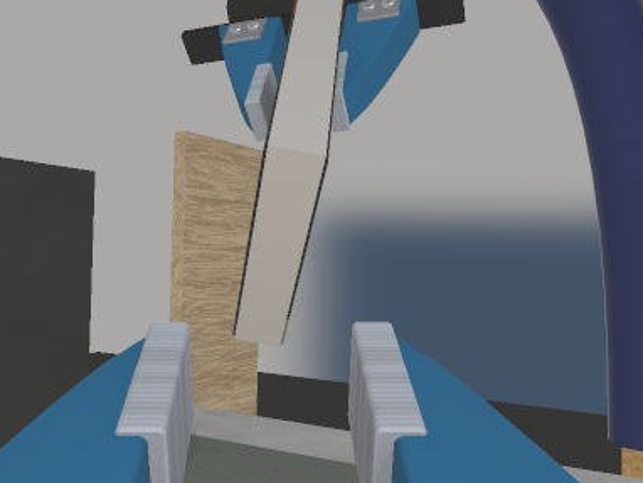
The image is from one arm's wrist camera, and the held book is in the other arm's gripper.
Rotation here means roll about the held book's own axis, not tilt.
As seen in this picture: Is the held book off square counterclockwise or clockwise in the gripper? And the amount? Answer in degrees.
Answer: 23° clockwise

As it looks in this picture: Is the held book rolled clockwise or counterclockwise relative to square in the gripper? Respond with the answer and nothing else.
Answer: clockwise

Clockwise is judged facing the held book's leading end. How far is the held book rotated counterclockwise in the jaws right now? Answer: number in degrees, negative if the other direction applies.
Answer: -23

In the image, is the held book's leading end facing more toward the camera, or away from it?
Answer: toward
